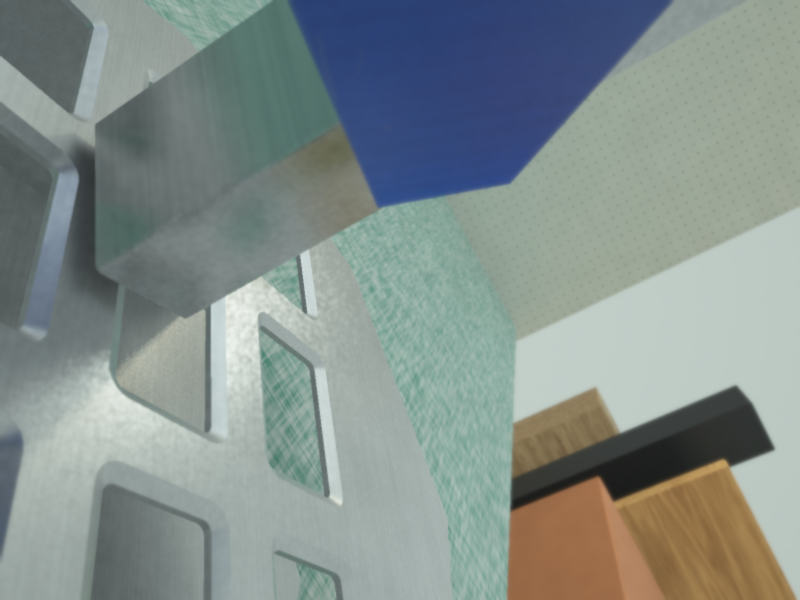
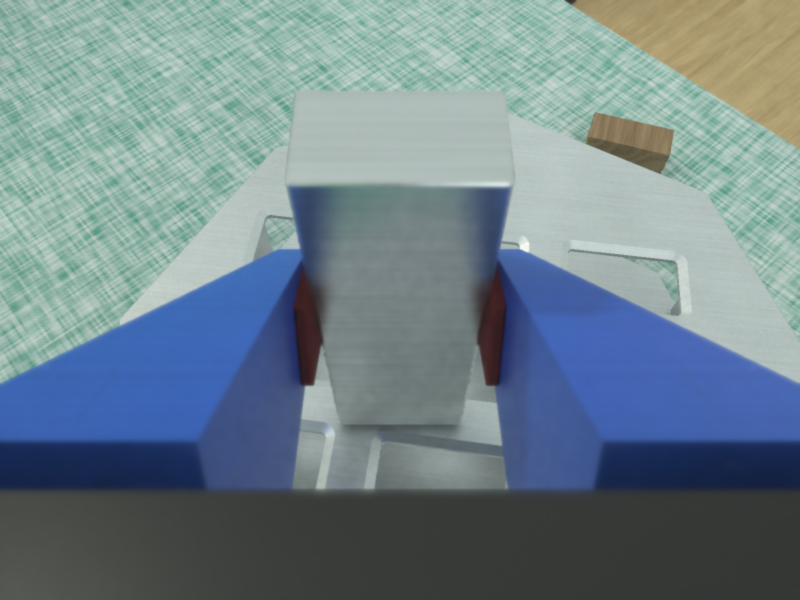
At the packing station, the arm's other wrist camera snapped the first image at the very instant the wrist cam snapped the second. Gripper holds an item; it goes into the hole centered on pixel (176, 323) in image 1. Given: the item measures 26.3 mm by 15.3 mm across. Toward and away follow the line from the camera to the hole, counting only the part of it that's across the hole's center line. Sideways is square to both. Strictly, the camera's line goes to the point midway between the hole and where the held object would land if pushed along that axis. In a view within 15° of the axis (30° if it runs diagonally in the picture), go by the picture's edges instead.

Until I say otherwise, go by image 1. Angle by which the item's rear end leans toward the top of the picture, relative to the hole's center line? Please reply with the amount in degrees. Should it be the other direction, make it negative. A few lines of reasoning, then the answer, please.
Leading end at [140, 220]
20 mm back along its center line: [259, 145]
If it were straight, that would be at [259, 145]
The difference has a component of 0.0 px toward the top of the picture
At about 8.23 px/mm, that's 0.0 / 8.23 = 0.0 mm
Its rear end leans asin(0.0 / 20) = 0° that way
=> 0
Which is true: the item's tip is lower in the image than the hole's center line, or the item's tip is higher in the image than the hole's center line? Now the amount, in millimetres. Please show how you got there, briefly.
Leading end at [140, 220], hole at [176, 323]
Gap along the axis ≈ 2.0 mm
Pushed straight in, it lands at [129, 227]
Its miss has a component of 107.1 px toward the top of the picture
Scale that way ≈ 7.61 px/mm
Offset = 107.1 / 7.61 = 14.1 mm
=> higher, 14.1 mm
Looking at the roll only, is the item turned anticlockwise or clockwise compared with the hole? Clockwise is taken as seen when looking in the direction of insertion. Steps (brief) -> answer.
Across its leading end, its midline runs from [93, 190] to [180, 246]
Matched to the hole, that would run from [94, 184] to [180, 252]
So it's rolled about 8° anticlockwise
=> anticlockwise
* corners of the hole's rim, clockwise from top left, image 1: [138, 221], [216, 282], [218, 432], [122, 379]
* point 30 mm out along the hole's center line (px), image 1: [364, 216]
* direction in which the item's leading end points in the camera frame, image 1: [-0.86, 0.45, 0.26]
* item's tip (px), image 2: [400, 391]
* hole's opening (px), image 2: [453, 362]
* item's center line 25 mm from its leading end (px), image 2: [400, 339]
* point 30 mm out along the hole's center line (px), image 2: [464, 294]
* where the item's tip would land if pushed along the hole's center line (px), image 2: [400, 394]
